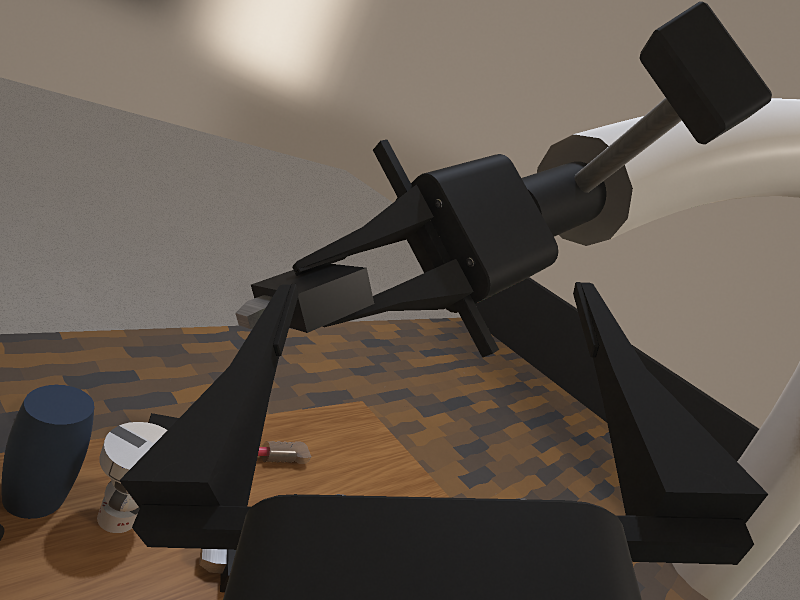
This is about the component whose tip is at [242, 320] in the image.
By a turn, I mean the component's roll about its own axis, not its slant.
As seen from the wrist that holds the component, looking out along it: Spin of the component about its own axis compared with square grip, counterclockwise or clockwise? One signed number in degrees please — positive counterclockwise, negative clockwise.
28

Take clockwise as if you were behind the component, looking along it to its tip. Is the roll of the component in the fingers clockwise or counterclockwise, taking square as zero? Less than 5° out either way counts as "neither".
Counterclockwise

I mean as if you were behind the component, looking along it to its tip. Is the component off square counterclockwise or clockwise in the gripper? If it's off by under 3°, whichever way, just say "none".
Counterclockwise
